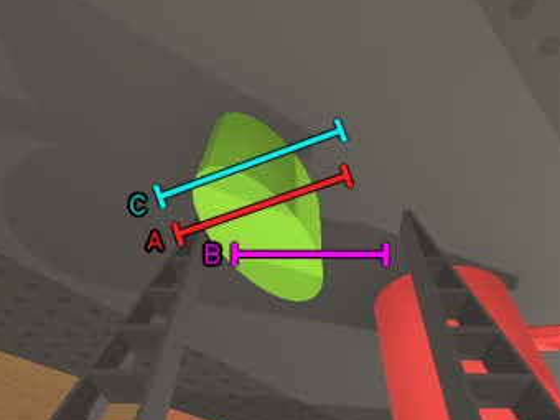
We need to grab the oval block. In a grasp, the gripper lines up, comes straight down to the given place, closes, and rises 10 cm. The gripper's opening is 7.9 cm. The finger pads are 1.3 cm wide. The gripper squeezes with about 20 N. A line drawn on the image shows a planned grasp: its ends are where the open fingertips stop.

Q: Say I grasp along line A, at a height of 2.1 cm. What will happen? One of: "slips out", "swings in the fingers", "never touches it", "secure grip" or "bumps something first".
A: secure grip
